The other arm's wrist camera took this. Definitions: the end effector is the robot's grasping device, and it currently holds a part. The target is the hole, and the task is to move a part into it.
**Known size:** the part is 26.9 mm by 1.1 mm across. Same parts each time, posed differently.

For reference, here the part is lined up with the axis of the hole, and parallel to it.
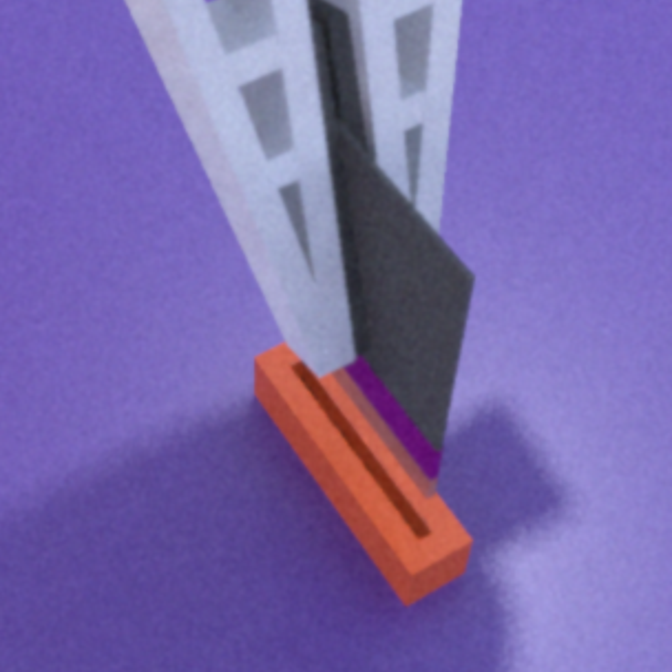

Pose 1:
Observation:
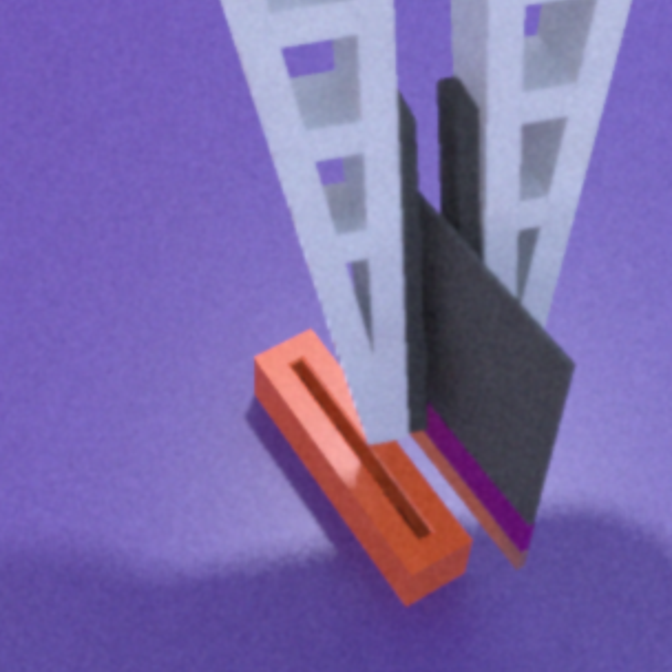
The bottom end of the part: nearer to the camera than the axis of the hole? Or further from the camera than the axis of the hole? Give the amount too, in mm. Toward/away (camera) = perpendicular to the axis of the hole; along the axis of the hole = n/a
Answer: 3.3 mm nearer
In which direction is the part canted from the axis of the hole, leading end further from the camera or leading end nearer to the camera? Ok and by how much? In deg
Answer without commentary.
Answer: 0°
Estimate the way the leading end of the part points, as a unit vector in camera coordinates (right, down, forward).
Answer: [0.02, 0.61, 0.79]

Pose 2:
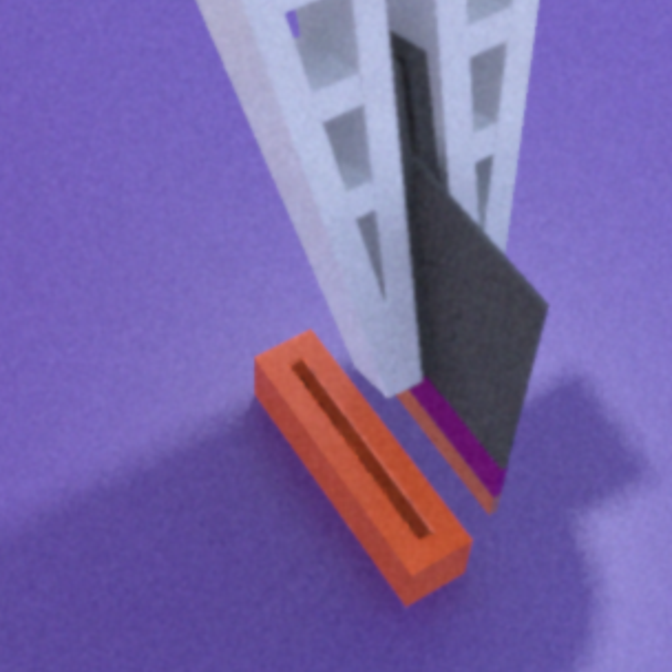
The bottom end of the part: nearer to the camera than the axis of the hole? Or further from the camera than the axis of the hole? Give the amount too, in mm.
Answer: 2.4 mm further
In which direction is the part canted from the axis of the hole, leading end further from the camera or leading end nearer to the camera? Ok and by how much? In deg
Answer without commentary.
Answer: 0°
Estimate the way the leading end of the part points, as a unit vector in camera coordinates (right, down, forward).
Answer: [0.00, 0.60, 0.80]

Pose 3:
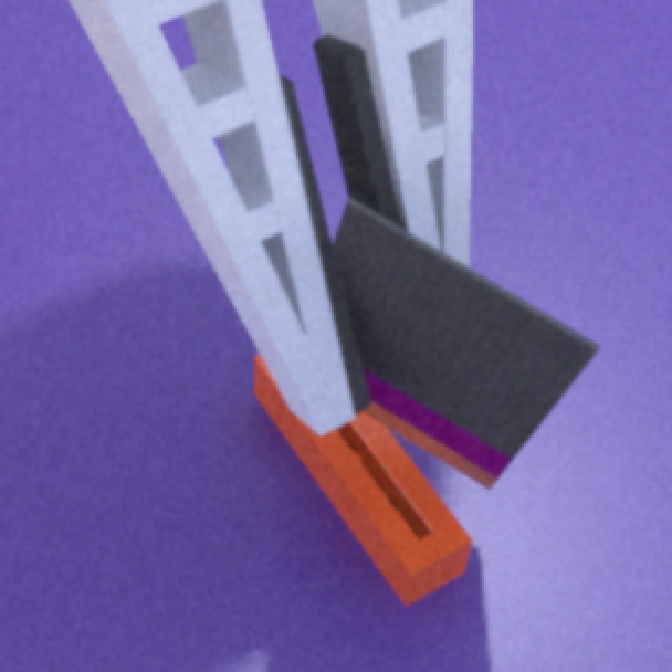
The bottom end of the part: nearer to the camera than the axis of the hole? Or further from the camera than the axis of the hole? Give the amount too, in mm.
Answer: 1.6 mm further
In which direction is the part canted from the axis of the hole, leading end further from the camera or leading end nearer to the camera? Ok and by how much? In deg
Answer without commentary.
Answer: 9° further
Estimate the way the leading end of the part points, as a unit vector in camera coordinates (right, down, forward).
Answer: [-0.11, 0.44, 0.89]

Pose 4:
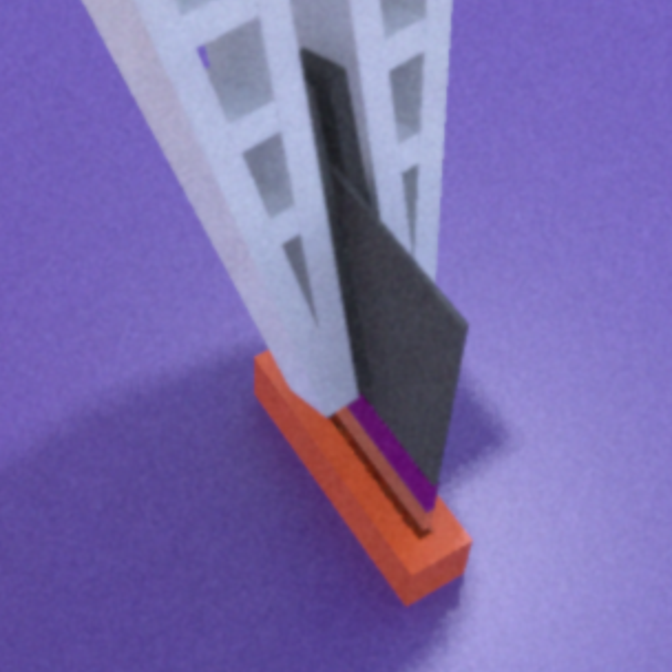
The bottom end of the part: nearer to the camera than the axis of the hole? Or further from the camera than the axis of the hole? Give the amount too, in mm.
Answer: 0.0 mm
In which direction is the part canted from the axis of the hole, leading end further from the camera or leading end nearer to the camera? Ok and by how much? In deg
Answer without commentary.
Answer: 0°
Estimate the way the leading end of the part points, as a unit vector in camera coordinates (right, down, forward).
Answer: [0.00, 0.60, 0.80]

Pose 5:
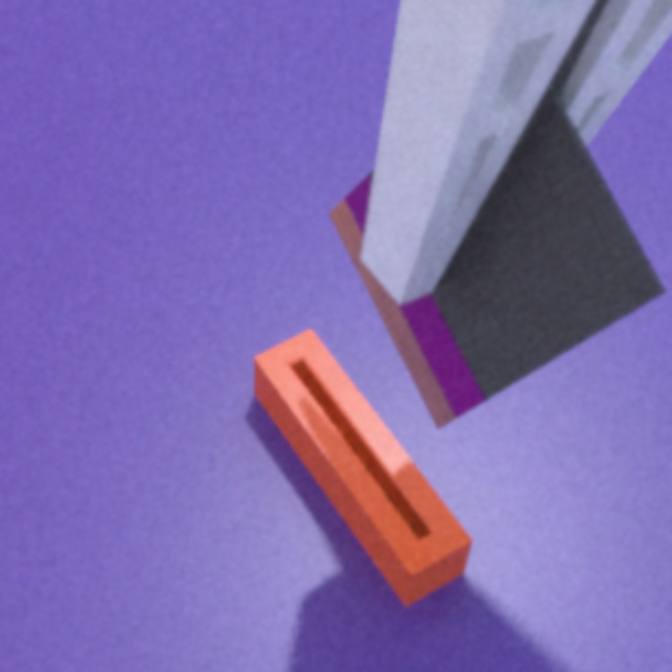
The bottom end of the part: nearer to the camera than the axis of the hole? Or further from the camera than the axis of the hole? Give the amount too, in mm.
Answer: 6.0 mm further
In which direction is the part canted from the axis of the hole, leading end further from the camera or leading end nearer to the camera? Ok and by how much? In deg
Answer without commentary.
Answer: 10° further
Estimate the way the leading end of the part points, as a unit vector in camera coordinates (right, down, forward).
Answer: [-0.39, 0.37, 0.84]

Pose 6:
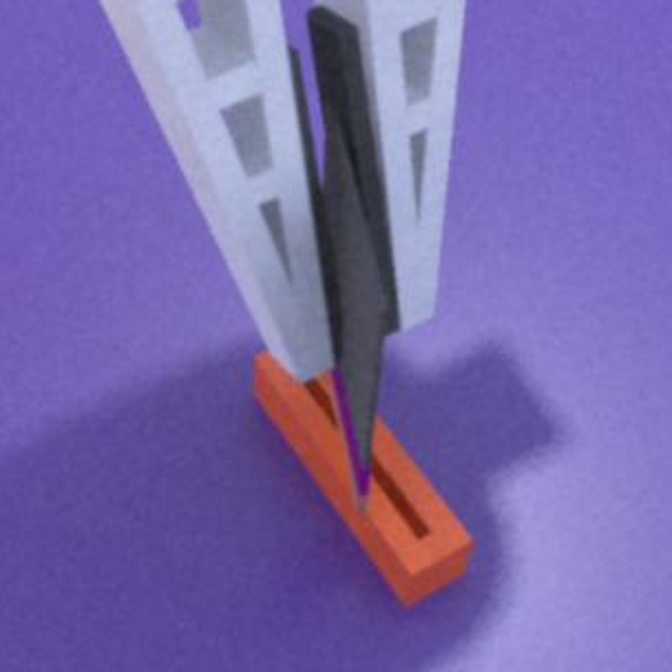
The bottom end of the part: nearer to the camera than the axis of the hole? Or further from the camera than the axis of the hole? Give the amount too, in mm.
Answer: 3.1 mm further
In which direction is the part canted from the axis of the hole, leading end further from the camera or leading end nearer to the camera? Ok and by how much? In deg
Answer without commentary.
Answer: 0°
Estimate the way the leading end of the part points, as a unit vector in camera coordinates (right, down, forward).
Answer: [0.00, 0.60, 0.80]

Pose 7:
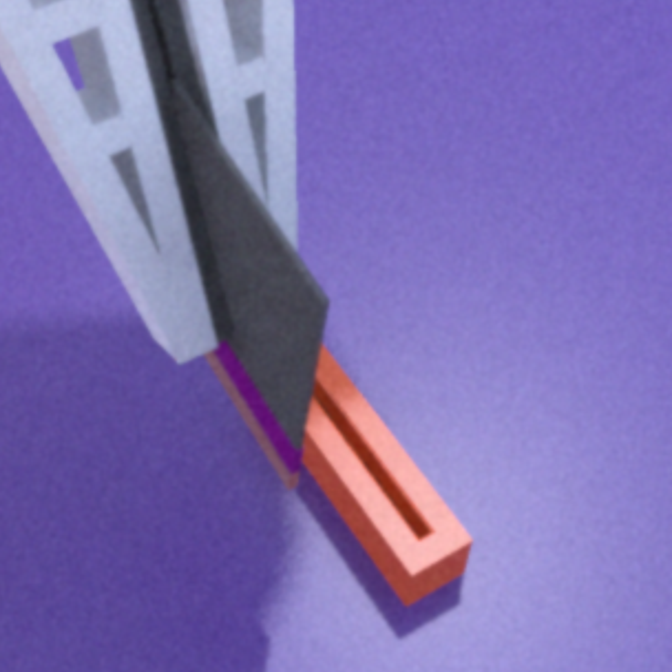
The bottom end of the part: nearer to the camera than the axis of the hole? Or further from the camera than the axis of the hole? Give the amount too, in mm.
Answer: 0.8 mm nearer
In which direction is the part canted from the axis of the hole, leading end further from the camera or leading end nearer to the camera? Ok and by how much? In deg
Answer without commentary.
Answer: 6° further
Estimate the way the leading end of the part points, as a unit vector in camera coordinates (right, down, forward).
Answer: [-0.06, 0.51, 0.86]
